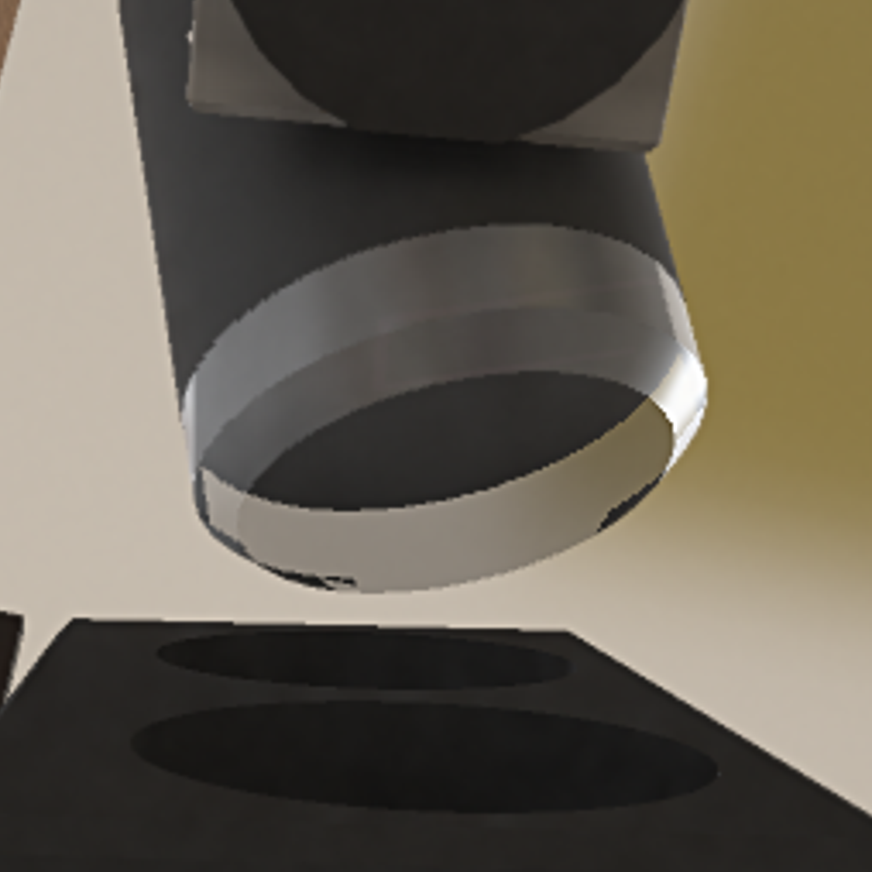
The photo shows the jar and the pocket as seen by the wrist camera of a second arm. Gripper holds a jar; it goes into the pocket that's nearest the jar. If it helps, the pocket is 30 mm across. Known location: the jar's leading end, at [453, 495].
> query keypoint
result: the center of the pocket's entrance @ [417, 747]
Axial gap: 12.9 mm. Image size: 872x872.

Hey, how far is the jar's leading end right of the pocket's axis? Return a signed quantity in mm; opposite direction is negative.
1.1
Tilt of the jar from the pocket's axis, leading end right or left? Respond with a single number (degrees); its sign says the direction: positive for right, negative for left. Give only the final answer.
13.0
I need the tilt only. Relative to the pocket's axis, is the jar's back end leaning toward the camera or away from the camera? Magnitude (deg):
away, 30.1°
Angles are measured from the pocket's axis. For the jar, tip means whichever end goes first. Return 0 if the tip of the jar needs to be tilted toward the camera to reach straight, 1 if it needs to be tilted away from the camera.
1
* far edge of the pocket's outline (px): [421, 702]
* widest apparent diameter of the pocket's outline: 586 px
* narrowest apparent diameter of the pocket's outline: 109 px
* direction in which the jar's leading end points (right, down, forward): [0.13, 0.93, -0.33]
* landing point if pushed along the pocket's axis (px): [439, 742]
